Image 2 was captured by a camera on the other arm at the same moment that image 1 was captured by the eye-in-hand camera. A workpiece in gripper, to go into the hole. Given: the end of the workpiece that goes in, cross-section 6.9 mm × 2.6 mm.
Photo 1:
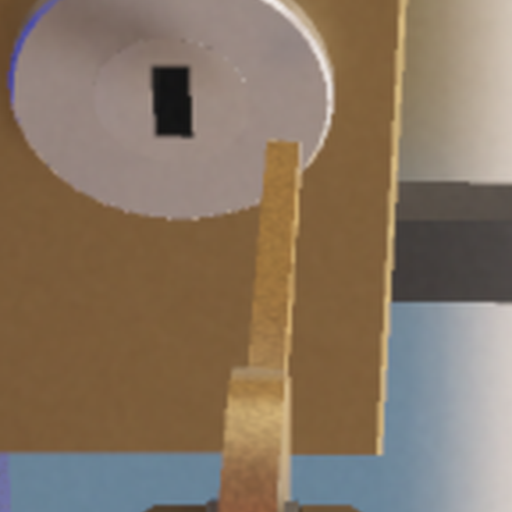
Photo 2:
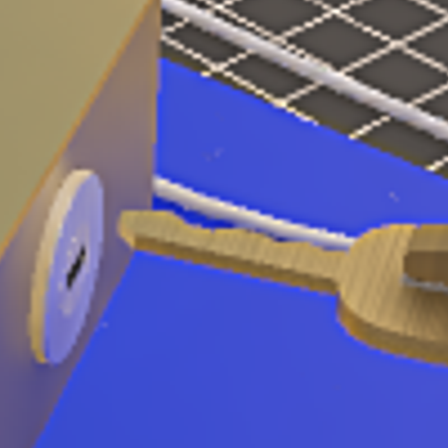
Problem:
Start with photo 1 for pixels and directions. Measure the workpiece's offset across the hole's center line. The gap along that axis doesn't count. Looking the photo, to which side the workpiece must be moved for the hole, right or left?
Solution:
Left

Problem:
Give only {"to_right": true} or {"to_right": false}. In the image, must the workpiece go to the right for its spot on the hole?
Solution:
{"to_right": false}

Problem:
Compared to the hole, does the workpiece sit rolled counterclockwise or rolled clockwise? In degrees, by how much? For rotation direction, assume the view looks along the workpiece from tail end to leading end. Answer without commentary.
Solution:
0.0°

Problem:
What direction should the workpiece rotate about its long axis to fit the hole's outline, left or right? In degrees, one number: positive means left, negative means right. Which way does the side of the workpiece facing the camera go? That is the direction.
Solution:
0.0

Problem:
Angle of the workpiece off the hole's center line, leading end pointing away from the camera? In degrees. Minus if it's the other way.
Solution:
-0.4

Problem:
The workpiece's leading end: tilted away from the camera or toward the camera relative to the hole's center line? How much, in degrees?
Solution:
0.4° toward
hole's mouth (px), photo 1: (172, 101)
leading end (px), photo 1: (285, 149)
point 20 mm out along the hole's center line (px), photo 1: (160, 270)
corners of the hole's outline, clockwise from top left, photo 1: (150, 64), (189, 65), (193, 137), (155, 137)
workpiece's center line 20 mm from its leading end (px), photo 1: (272, 327)
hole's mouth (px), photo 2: (75, 268)
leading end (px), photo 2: (120, 222)
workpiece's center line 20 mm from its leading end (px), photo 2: (266, 255)
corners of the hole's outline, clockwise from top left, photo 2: (84, 243), (83, 262), (66, 293), (67, 274)
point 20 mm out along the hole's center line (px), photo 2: (218, 297)
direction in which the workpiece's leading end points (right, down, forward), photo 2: [-0.95, -0.22, 0.20]
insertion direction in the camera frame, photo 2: [-0.96, -0.19, 0.23]
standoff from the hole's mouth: 6.2 mm
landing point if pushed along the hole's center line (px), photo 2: (76, 213)
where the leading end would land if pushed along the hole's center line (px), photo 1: (285, 100)

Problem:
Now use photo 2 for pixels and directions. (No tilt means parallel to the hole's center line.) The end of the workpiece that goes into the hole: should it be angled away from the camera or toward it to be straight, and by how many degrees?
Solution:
Away from the camera, 1.7°

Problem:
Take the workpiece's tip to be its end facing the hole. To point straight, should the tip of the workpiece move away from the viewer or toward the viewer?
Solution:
away

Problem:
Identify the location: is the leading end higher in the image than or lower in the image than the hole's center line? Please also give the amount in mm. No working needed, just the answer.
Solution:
7.3 mm higher

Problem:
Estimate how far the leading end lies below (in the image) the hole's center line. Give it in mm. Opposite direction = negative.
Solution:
-7.3
